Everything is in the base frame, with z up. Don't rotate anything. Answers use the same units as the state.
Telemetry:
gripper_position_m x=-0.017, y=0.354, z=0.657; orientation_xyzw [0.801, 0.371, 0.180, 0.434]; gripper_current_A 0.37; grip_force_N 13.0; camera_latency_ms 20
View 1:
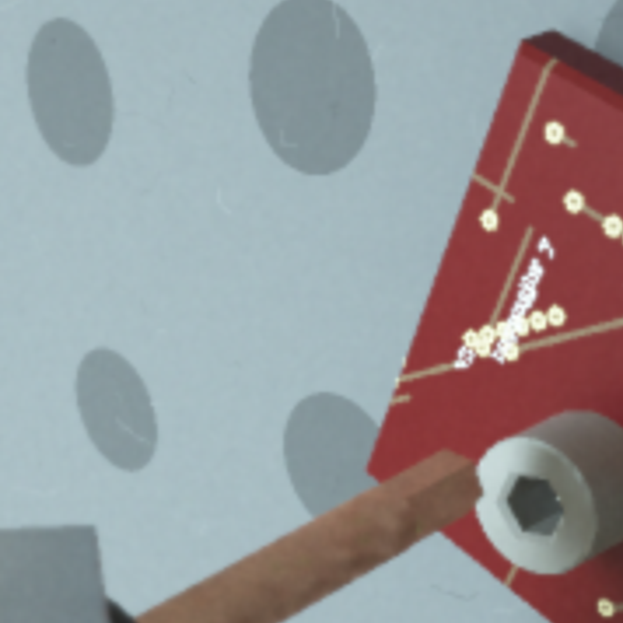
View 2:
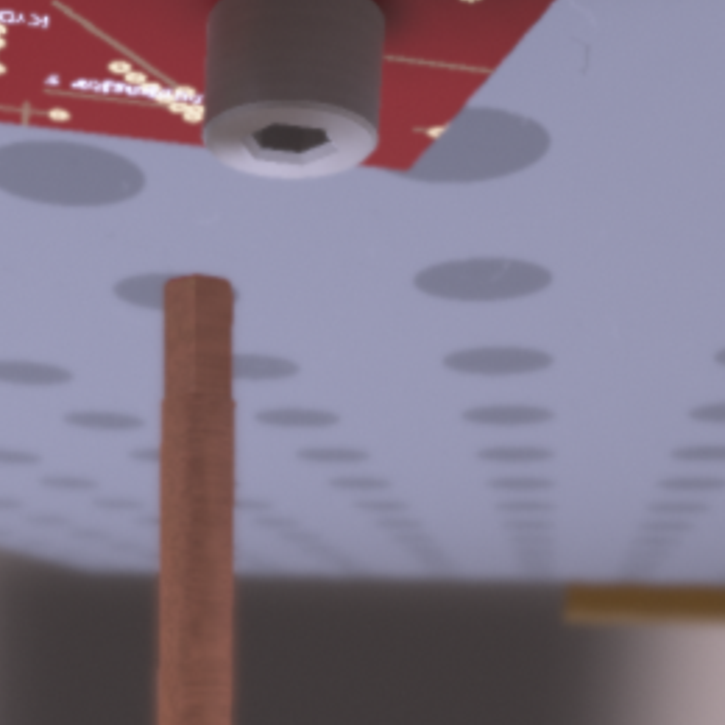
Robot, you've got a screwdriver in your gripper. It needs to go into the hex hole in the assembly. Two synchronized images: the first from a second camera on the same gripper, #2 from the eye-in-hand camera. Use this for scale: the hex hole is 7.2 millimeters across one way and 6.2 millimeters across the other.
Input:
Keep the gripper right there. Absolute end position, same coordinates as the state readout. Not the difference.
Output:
x=-0.017, y=0.354, z=0.657

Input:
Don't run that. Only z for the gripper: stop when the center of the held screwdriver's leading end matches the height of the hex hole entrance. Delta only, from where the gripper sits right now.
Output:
x=0.000, y=0.000, z=-0.011
